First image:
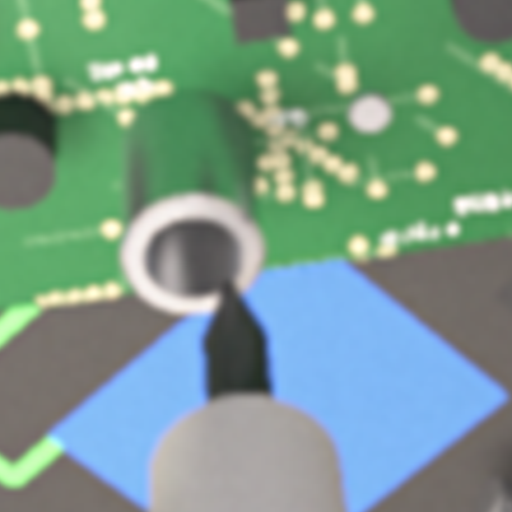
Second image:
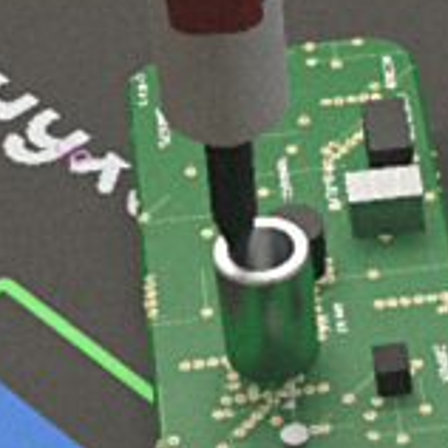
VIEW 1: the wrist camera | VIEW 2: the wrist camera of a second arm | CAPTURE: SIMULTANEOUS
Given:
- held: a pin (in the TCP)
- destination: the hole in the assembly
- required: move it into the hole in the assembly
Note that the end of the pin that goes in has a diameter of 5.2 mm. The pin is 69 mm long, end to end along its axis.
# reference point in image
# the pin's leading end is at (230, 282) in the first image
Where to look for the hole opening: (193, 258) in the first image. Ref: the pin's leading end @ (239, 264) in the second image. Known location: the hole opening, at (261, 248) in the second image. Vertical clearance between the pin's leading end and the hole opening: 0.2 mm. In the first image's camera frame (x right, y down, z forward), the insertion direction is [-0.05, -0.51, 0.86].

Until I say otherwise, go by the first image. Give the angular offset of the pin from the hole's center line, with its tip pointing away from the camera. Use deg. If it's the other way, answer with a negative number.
2
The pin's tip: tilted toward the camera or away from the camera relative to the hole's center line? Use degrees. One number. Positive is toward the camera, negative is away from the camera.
-2
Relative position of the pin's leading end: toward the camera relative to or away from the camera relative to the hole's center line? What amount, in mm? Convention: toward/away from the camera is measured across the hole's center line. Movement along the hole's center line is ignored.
2.4 mm away
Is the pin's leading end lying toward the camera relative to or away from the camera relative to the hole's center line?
away
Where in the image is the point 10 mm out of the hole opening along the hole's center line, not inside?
(196, 336)
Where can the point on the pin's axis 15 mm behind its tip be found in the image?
(239, 398)
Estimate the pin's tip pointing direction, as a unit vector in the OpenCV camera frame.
[-0.05, -0.48, 0.87]
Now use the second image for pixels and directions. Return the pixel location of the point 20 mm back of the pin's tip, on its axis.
(227, 130)
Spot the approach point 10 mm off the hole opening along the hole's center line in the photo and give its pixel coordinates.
(253, 182)
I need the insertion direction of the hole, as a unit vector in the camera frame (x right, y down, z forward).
[-0.02, 0.69, 0.72]
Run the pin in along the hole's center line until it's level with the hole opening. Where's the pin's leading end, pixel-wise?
(239, 265)
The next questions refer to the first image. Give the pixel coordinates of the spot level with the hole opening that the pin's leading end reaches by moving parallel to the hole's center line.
(230, 281)
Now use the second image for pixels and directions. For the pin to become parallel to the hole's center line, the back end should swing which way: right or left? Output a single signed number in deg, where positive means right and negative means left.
-2
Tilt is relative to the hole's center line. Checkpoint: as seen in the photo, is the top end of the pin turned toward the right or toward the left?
right
